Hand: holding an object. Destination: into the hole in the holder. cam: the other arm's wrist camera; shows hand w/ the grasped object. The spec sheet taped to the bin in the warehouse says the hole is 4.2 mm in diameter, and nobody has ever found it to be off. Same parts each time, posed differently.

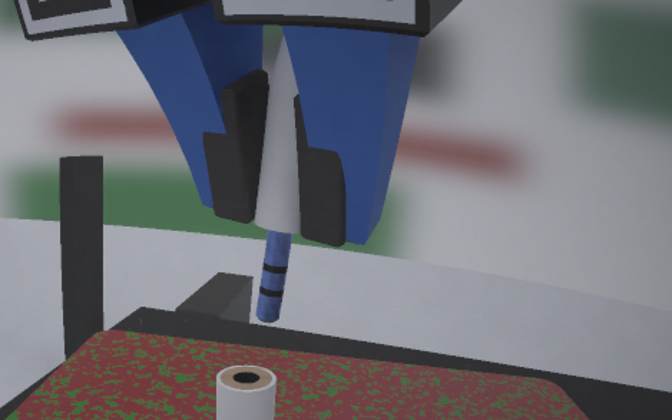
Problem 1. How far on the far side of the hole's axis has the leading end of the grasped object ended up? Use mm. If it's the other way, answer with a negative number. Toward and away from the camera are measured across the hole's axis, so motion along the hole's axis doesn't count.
0.8
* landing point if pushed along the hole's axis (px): [264, 376]

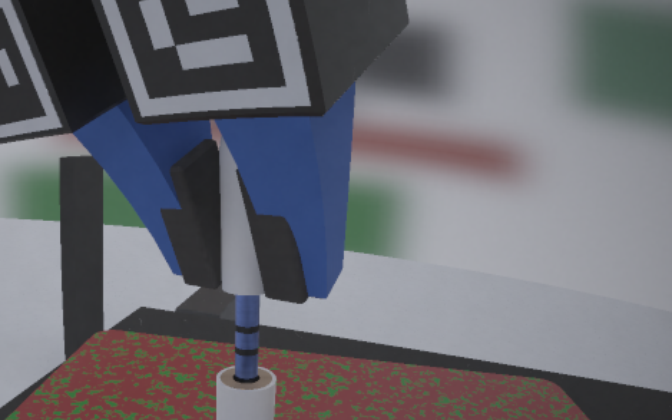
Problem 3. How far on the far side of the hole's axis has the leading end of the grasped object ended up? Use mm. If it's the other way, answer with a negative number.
0.0
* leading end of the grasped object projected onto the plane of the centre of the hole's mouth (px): [246, 377]

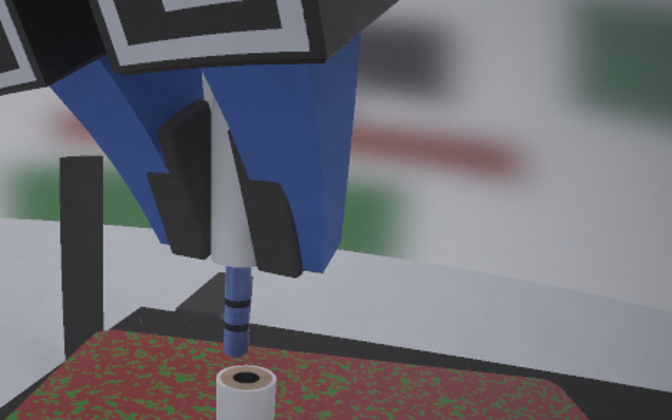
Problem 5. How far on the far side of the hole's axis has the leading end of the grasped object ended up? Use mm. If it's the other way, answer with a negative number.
-2.7
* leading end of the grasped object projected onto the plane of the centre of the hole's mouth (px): [235, 385]

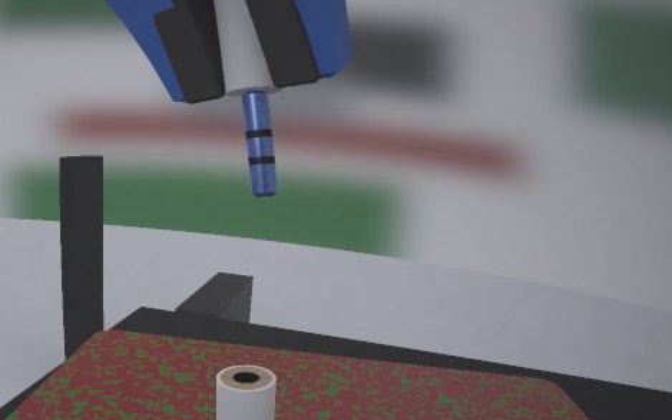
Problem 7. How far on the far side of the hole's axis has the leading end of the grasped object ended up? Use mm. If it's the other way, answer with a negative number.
-2.1
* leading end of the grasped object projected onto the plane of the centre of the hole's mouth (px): [261, 384]

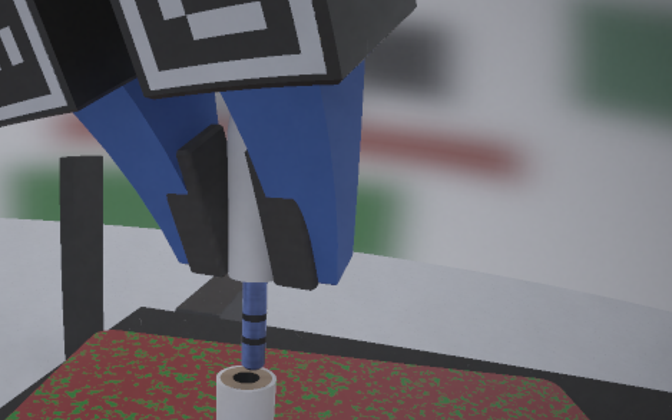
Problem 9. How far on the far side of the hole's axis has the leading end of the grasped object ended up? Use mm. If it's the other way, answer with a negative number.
-0.8
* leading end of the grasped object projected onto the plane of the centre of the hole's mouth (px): [252, 380]

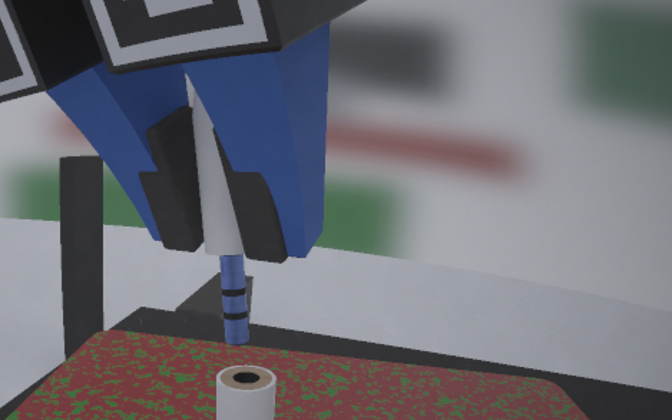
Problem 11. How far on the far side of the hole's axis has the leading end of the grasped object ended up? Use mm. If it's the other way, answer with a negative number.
1.0
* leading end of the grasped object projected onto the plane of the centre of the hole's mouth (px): [236, 374]

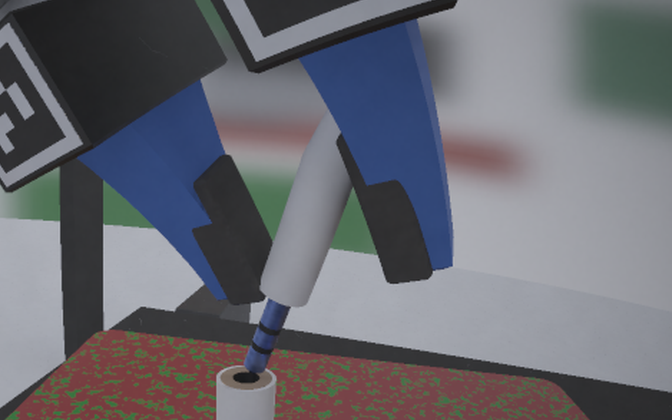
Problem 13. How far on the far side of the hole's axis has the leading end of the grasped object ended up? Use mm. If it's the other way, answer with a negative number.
2.1
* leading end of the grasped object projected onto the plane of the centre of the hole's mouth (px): [253, 371]

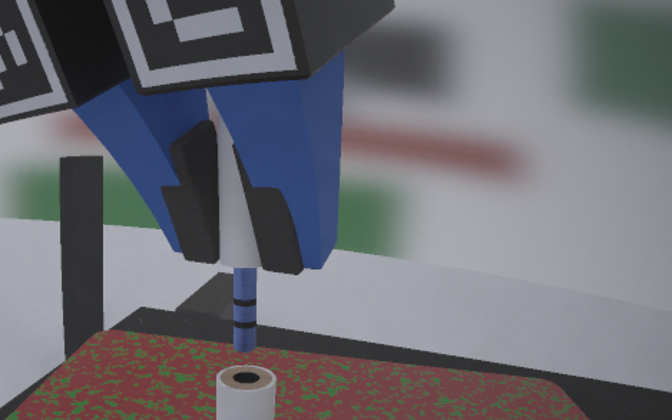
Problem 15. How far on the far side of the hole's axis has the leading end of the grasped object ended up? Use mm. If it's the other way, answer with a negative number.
3.5
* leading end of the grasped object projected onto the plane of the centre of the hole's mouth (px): [243, 368]
